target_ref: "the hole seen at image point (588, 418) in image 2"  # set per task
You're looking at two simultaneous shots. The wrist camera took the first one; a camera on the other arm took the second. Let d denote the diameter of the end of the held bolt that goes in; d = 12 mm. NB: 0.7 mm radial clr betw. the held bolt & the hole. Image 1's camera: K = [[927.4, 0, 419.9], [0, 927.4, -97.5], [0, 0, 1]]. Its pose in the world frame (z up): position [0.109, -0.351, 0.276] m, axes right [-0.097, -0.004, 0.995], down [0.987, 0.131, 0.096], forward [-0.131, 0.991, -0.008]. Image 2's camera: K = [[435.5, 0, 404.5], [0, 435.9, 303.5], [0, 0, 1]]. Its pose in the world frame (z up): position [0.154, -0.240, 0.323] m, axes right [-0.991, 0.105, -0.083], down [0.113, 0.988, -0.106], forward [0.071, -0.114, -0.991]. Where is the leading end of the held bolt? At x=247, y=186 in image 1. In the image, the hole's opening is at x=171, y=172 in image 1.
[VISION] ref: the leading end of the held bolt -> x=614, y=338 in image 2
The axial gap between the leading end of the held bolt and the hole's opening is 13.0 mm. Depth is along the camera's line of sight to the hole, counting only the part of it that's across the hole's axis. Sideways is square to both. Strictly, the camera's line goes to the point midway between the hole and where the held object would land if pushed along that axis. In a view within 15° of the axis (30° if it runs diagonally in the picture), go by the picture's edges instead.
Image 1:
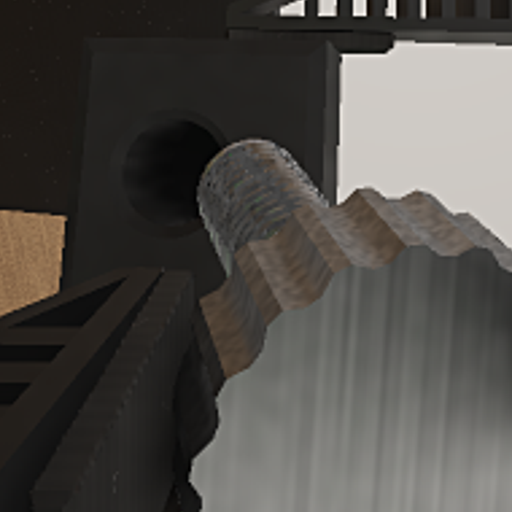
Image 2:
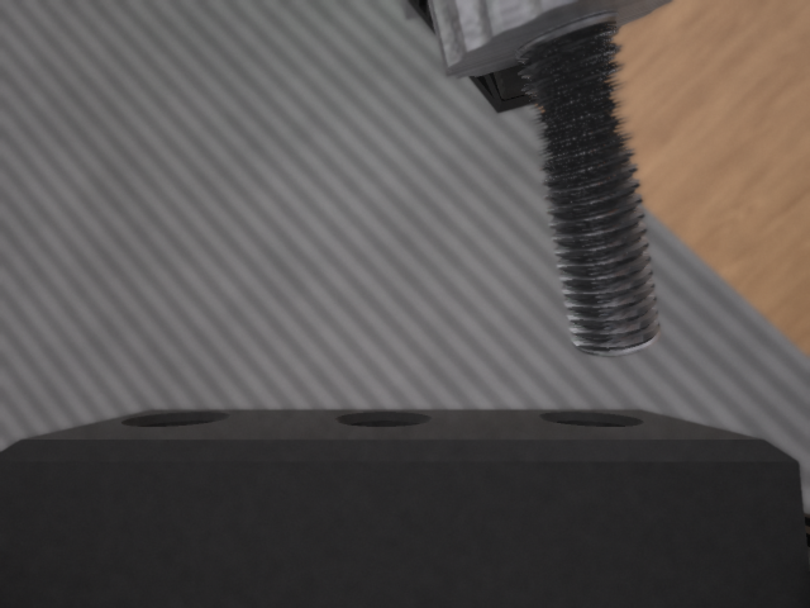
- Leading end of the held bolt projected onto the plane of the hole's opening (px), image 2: x=619, y=431
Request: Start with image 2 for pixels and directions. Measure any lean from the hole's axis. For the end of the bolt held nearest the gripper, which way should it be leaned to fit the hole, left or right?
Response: right
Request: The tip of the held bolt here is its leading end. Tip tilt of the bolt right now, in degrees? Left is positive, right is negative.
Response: -6°
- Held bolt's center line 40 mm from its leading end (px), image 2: x=564, y=32
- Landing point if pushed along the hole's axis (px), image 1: x=264, y=180
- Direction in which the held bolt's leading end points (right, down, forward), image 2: [0.28, 0.92, 0.28]
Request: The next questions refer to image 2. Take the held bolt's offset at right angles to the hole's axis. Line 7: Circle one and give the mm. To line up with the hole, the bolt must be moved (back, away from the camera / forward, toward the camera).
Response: Back, away from the camera, 11.5 mm
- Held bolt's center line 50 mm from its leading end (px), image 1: x=406, y=453
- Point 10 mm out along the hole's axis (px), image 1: x=150, y=176
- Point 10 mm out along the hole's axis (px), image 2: x=586, y=358
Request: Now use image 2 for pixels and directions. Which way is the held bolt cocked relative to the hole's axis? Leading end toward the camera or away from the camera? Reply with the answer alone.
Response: Away
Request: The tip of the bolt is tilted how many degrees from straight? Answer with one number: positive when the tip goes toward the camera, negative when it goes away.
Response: -27°
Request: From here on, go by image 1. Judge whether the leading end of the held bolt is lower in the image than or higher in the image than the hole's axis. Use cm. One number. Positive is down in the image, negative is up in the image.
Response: +0.10
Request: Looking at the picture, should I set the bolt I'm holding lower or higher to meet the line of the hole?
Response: higher
